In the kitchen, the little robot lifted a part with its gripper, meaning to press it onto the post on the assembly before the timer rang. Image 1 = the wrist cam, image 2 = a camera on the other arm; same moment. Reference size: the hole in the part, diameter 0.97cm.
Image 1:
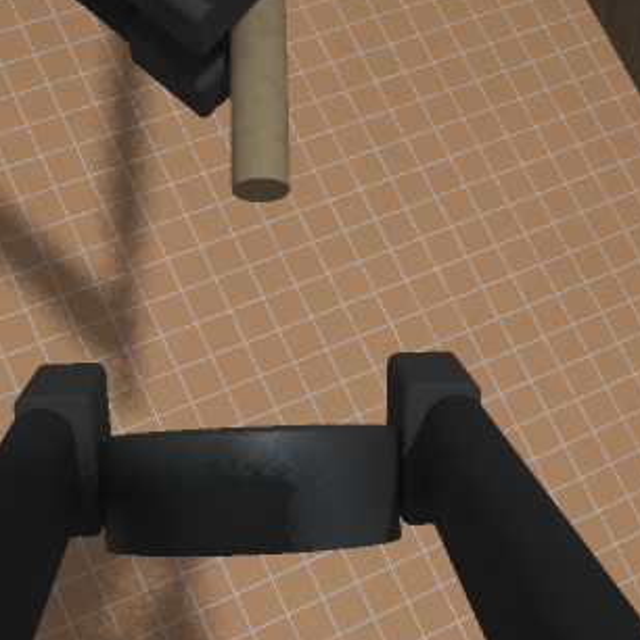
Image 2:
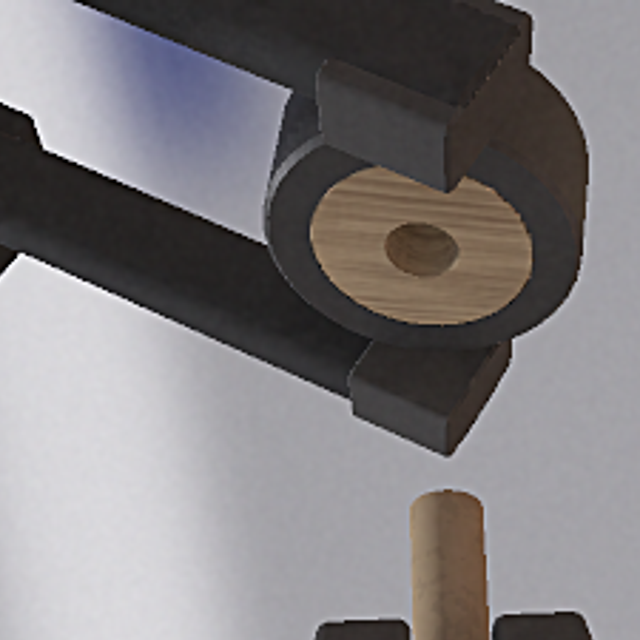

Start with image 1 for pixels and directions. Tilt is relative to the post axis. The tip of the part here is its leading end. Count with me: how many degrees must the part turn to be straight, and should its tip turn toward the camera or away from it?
8 degrees, away from the camera.
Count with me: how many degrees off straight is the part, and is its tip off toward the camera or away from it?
8 degrees, toward the camera.
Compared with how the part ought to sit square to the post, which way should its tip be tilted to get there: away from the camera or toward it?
Away from the camera
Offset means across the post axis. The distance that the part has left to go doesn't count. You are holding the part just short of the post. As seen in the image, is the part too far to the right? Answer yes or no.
No
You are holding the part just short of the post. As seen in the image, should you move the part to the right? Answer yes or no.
Yes
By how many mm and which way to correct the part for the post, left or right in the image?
2.3 mm right
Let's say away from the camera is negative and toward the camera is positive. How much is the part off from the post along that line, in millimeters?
+1.7 mm
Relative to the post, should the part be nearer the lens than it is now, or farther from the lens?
Farther
